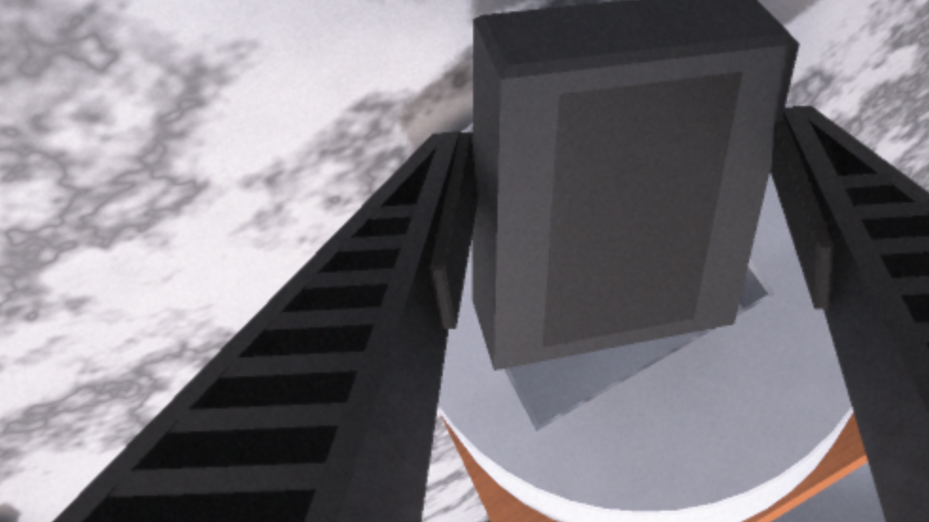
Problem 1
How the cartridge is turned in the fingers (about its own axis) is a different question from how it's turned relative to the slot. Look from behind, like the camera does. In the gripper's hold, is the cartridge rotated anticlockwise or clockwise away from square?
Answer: It's rotated anticlockwise by 17.6 degrees.

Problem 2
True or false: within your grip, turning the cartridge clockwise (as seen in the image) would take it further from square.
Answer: False

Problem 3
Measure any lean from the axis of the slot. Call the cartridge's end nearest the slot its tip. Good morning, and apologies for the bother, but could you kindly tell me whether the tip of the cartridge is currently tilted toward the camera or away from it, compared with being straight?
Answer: Toward

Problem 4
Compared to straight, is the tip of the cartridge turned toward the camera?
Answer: Yes

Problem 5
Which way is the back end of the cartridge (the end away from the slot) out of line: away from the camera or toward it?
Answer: Away from the camera

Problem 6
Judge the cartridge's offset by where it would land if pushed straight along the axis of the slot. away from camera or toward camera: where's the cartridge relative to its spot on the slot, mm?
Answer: toward camera, 5 mm

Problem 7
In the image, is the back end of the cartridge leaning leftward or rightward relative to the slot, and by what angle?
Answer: Rightward, 10.2°

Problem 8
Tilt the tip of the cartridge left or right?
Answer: Right

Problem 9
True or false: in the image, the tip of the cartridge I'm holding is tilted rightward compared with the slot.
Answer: False

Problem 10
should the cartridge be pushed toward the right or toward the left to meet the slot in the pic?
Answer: toward the right

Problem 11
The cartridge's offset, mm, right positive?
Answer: -5 mm

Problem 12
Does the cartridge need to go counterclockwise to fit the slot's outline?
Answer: Yes

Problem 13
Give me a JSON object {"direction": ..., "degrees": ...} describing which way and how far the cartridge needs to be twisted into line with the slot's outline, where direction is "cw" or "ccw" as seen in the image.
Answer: {"direction": "ccw", "degrees": 11.3}

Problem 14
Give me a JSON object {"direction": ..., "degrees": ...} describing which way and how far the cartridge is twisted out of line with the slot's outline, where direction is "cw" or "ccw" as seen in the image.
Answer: {"direction": "cw", "degrees": 11.3}
